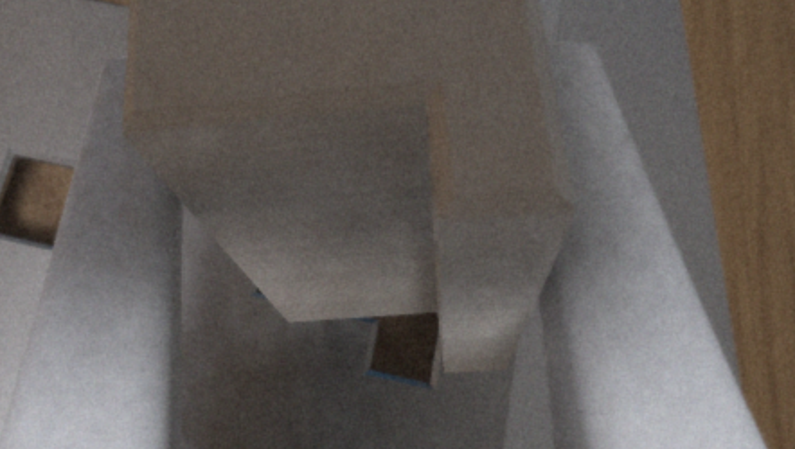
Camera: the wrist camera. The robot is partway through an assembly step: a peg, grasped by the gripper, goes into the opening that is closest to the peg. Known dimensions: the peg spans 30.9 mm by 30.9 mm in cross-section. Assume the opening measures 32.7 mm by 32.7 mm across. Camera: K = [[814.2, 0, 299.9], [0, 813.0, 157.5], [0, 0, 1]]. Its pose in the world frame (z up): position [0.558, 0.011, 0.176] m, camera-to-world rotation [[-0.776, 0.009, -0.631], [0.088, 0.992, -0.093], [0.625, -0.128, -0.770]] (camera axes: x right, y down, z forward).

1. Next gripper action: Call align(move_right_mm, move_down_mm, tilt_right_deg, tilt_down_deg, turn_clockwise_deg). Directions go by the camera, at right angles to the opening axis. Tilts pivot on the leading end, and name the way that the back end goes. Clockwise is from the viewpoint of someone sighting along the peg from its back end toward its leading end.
align(-3.5, -4.8, 10, 3, 15)

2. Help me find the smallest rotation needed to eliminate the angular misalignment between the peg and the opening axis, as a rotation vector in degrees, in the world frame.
[-5, -9, 1]

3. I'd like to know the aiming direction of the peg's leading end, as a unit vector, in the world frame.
[-0.70, 0.31, -0.65]

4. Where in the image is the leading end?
x=388, y=272

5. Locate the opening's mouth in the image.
x=355, y=269

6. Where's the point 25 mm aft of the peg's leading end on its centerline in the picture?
x=375, y=221

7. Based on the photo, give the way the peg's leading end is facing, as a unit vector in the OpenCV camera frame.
[0.17, 0.38, 0.91]

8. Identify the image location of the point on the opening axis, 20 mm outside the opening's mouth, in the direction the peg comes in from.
x=364, y=242

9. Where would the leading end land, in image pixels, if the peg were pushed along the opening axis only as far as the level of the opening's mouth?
x=376, y=296

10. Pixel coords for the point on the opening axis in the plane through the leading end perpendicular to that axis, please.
x=364, y=241
